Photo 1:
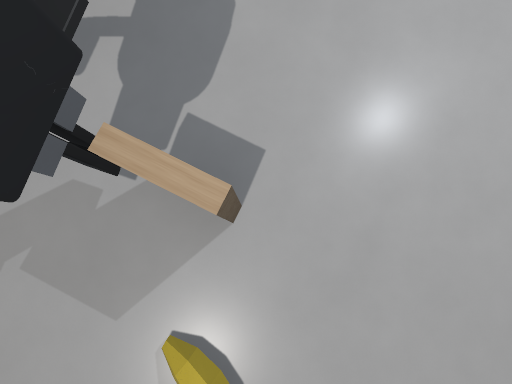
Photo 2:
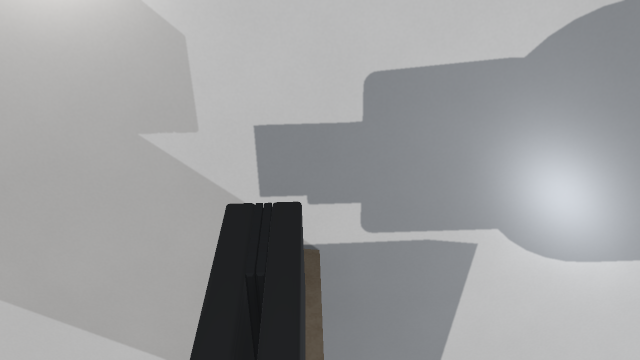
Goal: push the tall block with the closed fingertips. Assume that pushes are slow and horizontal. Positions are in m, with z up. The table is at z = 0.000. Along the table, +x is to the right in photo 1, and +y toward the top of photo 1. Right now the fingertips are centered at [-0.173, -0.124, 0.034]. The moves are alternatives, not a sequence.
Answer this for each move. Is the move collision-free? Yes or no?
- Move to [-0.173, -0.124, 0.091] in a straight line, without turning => Yes
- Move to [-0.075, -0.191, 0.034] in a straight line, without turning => No
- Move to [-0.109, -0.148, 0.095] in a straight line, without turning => No
